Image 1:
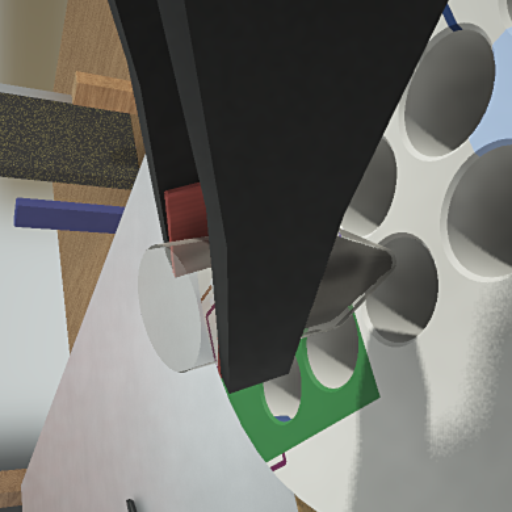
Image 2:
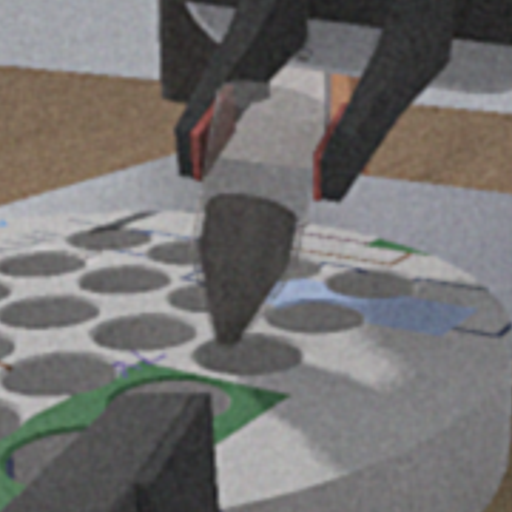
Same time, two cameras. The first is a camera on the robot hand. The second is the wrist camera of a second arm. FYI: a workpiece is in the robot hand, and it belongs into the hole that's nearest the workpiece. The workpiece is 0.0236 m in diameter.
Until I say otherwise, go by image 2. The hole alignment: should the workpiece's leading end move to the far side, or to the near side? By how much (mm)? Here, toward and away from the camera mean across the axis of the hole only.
Near side, 5.0 mm
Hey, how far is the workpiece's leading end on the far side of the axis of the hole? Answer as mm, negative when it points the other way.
5.0
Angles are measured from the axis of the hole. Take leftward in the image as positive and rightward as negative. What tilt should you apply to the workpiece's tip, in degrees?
-12°
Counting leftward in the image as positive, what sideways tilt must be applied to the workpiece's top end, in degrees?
12°
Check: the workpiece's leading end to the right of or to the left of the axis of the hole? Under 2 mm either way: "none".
Left
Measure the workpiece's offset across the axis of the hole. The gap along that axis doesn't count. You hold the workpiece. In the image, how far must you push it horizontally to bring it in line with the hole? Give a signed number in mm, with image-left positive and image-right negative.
-5.3 mm
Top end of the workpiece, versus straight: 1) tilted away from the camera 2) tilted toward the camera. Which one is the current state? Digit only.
2
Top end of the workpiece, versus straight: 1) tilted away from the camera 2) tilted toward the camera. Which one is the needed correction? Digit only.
1
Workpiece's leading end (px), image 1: [386, 260]
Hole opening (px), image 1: [395, 290]
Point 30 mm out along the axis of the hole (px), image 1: [282, 286]
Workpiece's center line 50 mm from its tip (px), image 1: [202, 301]
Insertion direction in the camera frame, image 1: [0.91, -0.02, 0.42]
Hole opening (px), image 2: [250, 353]
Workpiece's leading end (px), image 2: [226, 342]
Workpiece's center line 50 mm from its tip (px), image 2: [267, 135]
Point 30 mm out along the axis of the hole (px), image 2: [246, 223]
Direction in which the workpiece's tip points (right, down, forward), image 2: [-0.23, 0.88, 0.42]
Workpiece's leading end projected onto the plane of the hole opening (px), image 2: [226, 346]
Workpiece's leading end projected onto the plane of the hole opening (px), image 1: [389, 261]
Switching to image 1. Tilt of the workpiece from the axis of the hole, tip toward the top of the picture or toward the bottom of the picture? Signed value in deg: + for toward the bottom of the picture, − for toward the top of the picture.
-11
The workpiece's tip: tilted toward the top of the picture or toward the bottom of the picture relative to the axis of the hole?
Up
